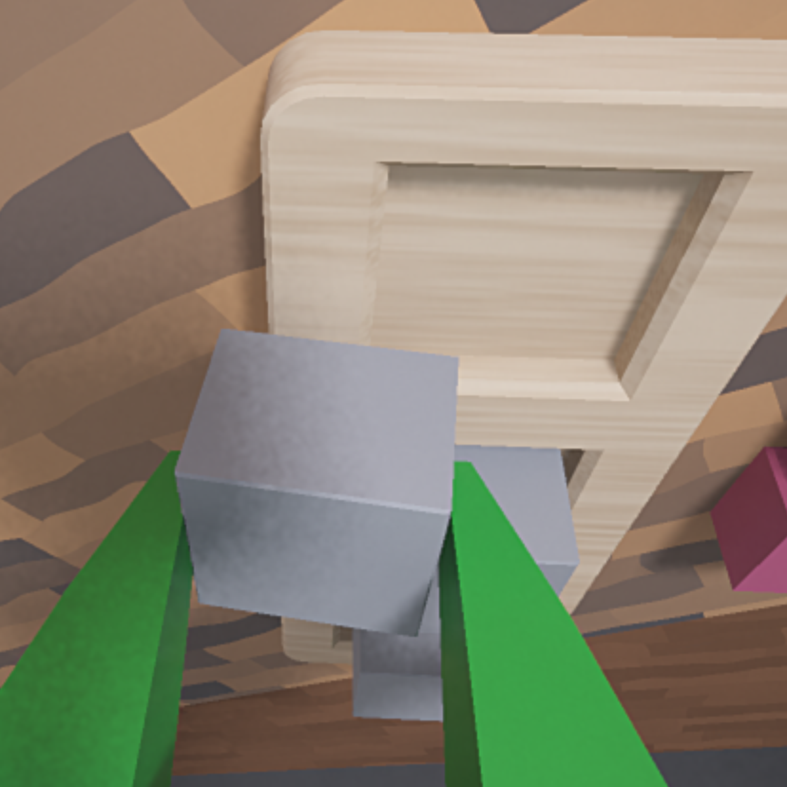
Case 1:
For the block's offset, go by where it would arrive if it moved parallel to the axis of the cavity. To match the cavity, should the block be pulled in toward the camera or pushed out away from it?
Pulled in

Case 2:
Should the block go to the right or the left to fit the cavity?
It should go to the right.

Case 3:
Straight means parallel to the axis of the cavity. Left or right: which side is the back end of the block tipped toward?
Left

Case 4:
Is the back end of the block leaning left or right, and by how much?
Left, 6°

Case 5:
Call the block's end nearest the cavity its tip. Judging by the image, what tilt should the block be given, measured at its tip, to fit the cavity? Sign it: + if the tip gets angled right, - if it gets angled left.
-6°

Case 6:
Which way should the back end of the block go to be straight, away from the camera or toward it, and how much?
Away from the camera, 5 degrees.
